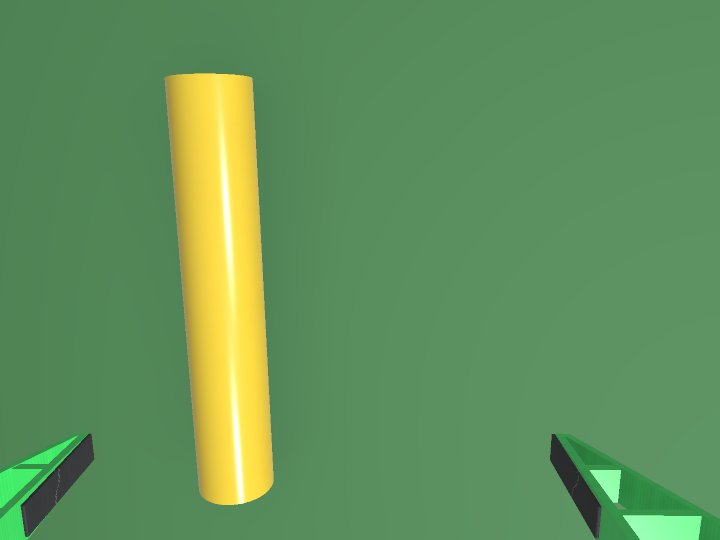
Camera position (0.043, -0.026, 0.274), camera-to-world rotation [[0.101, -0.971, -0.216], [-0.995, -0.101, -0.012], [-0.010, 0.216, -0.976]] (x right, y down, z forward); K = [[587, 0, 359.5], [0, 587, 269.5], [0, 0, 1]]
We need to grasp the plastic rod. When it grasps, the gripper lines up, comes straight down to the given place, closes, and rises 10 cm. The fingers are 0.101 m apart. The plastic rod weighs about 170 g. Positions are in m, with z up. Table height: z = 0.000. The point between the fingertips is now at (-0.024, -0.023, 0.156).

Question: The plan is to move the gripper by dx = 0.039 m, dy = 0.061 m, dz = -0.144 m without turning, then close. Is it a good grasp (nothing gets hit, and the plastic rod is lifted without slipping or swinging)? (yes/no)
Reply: yes

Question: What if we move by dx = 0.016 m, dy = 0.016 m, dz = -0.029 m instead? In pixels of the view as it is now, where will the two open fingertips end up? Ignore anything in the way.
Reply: (83, 328) and (468, 328)

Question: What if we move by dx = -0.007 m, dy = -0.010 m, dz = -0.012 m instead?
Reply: (157, 452) and (573, 452)

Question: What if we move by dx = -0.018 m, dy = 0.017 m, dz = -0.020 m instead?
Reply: (63, 463) and (450, 463)

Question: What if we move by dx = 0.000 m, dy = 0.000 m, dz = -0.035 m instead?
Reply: (149, 382) and (511, 382)

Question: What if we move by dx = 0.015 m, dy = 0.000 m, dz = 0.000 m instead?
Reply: (93, 384) and (562, 384)

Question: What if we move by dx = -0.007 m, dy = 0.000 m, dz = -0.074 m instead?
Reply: (189, 354) and (481, 354)
